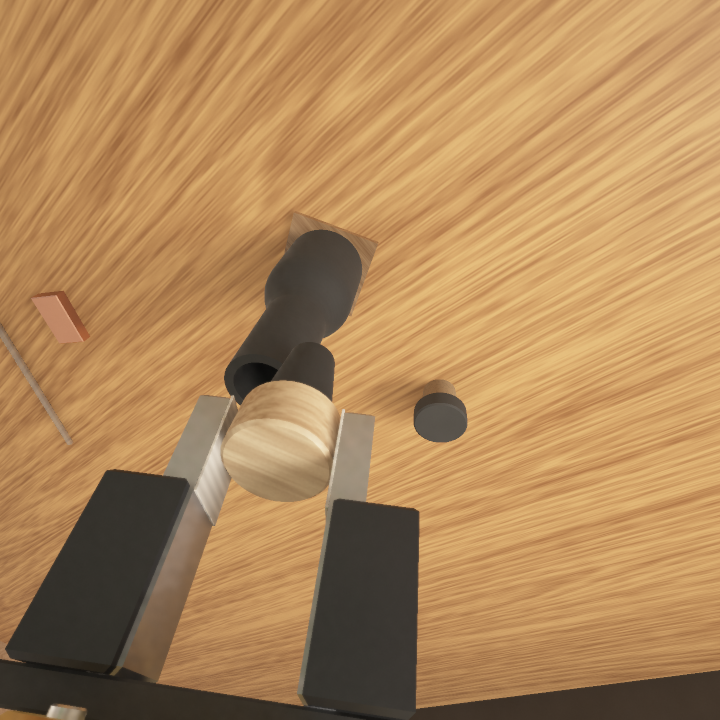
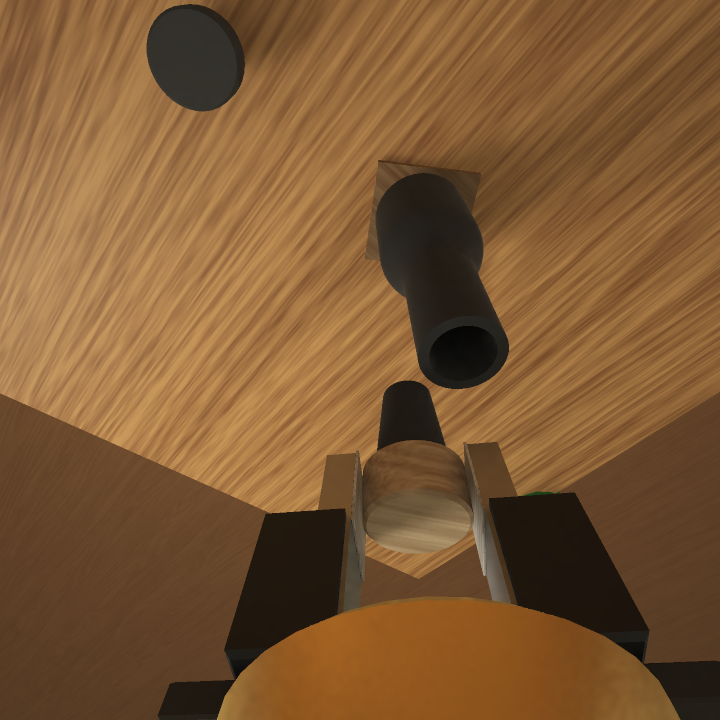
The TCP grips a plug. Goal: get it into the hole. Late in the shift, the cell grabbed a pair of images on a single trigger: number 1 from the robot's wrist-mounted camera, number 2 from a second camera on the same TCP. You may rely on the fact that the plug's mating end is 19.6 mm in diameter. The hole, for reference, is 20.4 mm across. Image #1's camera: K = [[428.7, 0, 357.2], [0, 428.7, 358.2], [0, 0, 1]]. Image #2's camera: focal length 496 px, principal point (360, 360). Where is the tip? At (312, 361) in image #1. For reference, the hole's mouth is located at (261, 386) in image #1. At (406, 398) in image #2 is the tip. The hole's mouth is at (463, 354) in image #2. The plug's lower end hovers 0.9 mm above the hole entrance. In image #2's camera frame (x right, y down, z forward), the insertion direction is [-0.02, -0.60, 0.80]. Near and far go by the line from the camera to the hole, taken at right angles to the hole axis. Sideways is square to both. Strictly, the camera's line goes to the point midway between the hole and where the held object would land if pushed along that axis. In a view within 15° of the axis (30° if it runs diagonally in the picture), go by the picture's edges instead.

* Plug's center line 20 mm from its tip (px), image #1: (298, 399)
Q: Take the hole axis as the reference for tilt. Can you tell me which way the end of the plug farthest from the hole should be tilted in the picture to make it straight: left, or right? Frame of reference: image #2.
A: Right
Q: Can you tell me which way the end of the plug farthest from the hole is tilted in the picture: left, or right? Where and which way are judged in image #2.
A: Left
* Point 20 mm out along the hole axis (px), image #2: (477, 398)
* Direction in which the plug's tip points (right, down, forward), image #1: [0.10, -0.53, 0.84]
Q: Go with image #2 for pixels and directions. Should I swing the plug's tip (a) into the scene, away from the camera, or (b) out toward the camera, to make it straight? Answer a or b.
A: a
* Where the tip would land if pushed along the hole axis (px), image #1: (312, 360)
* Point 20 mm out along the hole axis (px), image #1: (241, 425)
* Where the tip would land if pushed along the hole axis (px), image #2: (406, 396)
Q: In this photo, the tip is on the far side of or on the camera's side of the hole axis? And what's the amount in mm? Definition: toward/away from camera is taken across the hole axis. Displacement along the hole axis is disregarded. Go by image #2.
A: 11.6 mm to the far side
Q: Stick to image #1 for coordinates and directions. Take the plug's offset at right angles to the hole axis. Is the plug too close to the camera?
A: Yes.
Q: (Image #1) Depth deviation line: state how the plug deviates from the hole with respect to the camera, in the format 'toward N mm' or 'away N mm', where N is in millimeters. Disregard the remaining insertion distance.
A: toward 19.6 mm
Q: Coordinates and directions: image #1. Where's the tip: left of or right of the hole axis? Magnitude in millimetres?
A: 11.7 mm right
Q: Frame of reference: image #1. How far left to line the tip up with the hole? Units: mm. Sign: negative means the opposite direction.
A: 11.7
